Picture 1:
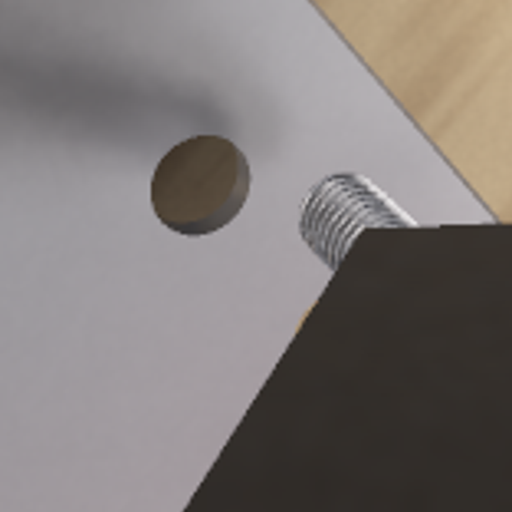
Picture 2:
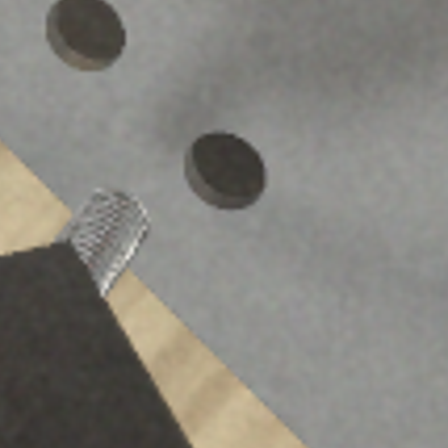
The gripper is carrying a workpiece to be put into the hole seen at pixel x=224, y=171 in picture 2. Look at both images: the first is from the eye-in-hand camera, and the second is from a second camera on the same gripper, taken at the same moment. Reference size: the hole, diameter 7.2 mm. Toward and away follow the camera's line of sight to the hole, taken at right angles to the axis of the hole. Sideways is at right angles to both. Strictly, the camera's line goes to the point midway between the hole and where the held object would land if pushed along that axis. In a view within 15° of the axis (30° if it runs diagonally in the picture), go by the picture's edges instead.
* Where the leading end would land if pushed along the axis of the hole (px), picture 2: (149, 173)
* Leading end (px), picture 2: (116, 218)
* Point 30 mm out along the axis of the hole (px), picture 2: (104, 351)
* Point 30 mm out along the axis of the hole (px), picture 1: (367, 365)
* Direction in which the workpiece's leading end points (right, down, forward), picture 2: [0.39, -0.32, 0.86]
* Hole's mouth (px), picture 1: (200, 185)
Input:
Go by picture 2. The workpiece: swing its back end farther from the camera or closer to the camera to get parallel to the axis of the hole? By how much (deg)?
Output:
0°
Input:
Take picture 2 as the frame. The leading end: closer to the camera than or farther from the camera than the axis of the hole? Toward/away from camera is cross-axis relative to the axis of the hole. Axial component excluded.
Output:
Farther
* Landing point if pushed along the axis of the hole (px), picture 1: (293, 169)
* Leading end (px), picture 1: (338, 213)
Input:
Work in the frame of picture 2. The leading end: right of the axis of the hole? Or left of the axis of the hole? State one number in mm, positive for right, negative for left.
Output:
-5.0
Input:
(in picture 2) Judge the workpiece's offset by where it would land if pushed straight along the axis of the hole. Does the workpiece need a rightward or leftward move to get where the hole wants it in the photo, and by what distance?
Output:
Rightward, 5.0 mm
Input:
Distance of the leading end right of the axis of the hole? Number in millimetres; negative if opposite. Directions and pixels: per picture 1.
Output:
6.7
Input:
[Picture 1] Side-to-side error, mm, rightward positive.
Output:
6.7 mm
